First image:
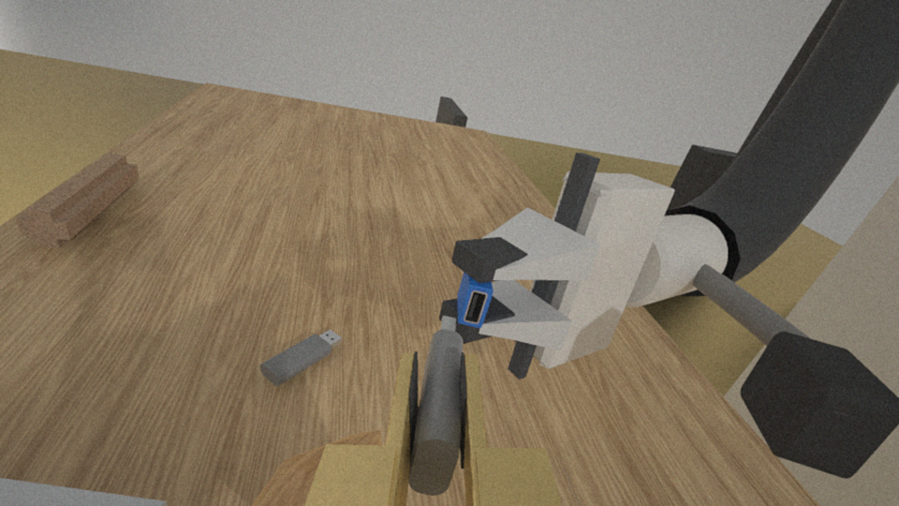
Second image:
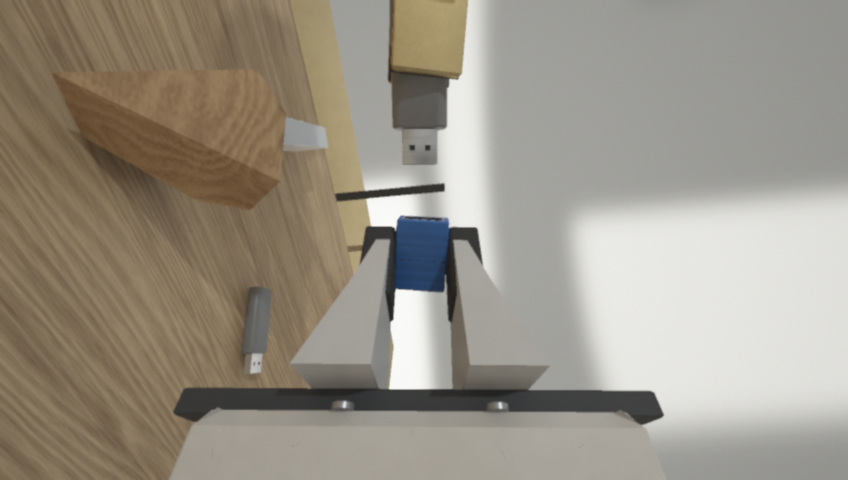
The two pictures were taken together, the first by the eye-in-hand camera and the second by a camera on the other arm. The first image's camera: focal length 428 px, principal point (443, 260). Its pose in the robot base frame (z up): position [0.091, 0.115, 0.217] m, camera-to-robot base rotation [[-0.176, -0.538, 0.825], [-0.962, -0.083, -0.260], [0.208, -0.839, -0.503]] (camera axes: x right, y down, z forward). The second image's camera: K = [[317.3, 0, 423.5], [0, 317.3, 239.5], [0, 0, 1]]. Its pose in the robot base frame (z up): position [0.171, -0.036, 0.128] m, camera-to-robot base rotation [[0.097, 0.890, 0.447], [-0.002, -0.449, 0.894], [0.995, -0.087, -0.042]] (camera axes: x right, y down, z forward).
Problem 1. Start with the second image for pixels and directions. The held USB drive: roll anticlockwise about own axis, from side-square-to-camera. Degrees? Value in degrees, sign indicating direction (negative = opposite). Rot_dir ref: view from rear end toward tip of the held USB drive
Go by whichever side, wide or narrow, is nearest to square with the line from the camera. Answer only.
-2

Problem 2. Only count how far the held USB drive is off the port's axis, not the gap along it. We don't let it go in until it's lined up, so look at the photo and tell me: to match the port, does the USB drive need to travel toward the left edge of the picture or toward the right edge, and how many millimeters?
Toward the right edge, 2 mm

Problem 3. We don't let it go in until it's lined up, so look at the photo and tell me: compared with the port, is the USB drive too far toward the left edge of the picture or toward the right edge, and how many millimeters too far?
Toward the left edge, 2 mm

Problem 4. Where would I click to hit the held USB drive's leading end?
(420, 165)

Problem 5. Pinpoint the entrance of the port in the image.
(423, 218)

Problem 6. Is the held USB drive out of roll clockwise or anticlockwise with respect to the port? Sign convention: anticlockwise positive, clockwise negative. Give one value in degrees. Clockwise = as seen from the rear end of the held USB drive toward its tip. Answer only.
1

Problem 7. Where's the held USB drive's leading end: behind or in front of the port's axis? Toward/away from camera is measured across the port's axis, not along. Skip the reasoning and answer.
Behind

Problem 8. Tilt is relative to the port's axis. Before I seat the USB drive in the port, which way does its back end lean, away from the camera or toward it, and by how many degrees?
Away from the camera, by 2 degrees.

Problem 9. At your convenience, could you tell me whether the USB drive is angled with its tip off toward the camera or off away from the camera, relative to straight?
Toward

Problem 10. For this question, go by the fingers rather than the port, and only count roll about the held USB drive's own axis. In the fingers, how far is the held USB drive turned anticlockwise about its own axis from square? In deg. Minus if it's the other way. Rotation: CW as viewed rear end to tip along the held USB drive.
-12

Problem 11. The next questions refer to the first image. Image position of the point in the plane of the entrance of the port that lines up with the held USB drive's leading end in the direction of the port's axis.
(446, 306)

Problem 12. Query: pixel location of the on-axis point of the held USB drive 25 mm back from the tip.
(441, 381)

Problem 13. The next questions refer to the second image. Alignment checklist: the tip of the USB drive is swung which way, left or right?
right

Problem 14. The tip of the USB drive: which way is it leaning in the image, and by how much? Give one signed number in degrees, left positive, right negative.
-3°

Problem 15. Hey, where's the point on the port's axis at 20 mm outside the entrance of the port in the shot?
(426, 155)

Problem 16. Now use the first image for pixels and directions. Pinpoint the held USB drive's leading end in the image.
(445, 331)

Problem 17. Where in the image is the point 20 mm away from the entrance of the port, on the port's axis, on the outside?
(478, 336)

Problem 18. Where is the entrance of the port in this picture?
(475, 307)

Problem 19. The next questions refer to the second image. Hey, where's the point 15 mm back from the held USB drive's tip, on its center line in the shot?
(419, 119)

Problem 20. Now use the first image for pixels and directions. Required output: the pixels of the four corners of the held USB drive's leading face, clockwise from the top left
(442, 315), (456, 317), (448, 346), (435, 343)

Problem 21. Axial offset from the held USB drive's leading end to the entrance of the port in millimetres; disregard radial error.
17 mm

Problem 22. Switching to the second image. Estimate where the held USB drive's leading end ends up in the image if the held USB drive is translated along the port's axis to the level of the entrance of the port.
(418, 213)

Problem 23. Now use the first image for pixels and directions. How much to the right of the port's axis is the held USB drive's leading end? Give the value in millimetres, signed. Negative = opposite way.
-11

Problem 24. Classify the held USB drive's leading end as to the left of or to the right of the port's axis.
Left

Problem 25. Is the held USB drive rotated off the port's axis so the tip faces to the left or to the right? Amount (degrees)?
2° right
